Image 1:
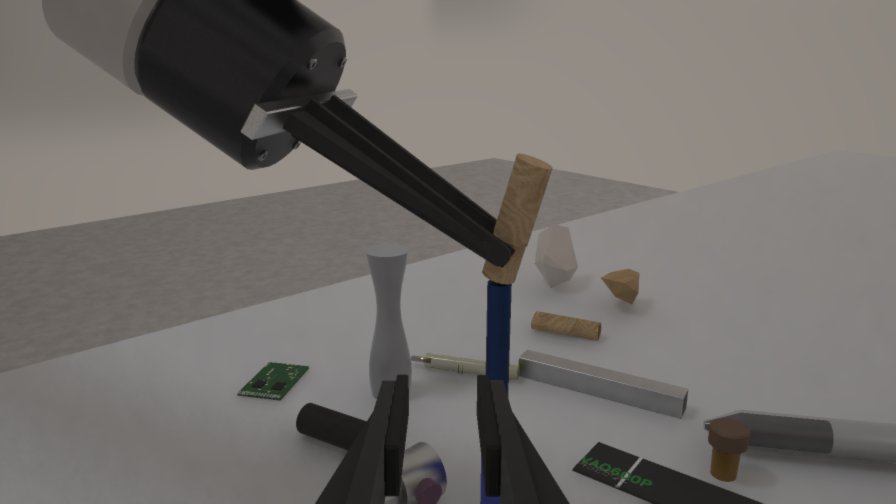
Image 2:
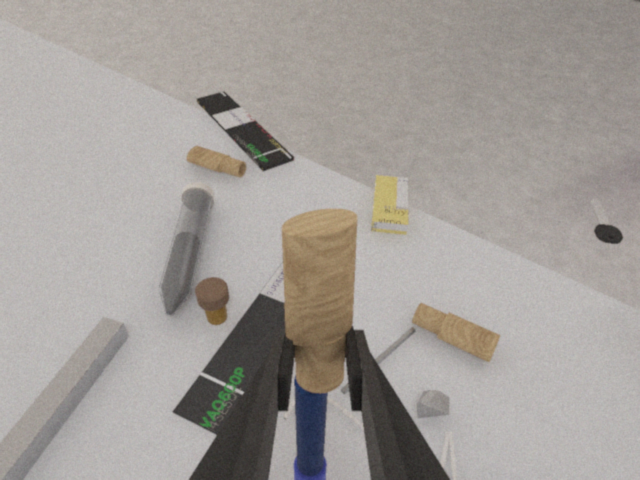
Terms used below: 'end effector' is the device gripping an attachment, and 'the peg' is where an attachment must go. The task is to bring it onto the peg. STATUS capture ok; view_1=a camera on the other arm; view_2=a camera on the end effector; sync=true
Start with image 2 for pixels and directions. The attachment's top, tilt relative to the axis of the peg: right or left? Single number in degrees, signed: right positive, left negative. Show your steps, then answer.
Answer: Bottom at (319, 375)
50 mm back along its center line: (320, 230)
If it were straight, that would be at (324, 262)
The difference has a component of 4.4 px left
At about 4.1 px/mm, that's 4.4 / 4.1 = 1.1 mm
Its top leans asin(1.1 / 50) = 1° that way, so its bottom points right
Answer: -1

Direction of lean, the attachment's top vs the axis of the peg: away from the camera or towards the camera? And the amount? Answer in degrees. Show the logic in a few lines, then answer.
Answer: Bottom at (319, 375)
50 mm back along its center line: (320, 230)
If it were straight, that would be at (324, 262)
The difference has a component of 37.1 px away from the camera
At about 2.89 px/mm, that's 37.1 / 2.89 = 12.8 mm
Its top leans asin(12.8 / 50) = 15° that way, so its bottom points towards the camera
Answer: 15 deg away

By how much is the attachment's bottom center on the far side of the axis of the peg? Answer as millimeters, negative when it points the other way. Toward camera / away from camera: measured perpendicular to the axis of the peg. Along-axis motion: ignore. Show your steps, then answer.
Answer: Image 2: bottom at (319, 375), peg at (311, 377)
Image 1: bottom at (498, 276), peg at (499, 279)
Let g be the gap along the axis, d the offset away from image 2's camera, and s the offset to the right in image 2
s ≈ 2.6 mm
In image 2 it looks 0.7 mm out along the axis: 0.5 g + 0.87 d - 0.01 s = 0.7
In image 1 it looks 1.0 mm out along the axis: 0.94 g - 0.05 d - 0.34 s = 1.0
Solving: g = 2.0 mm, d = -0.3 mm
Answer: -0.3
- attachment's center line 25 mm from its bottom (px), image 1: (514, 223)
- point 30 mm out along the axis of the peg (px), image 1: (501, 212)
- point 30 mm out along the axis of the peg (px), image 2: (312, 318)
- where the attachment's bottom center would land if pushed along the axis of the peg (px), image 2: (319, 378)
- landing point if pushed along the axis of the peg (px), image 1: (498, 281)

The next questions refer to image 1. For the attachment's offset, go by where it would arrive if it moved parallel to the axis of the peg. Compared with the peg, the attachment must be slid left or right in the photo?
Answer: Right

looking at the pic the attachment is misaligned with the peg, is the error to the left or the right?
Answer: to the left
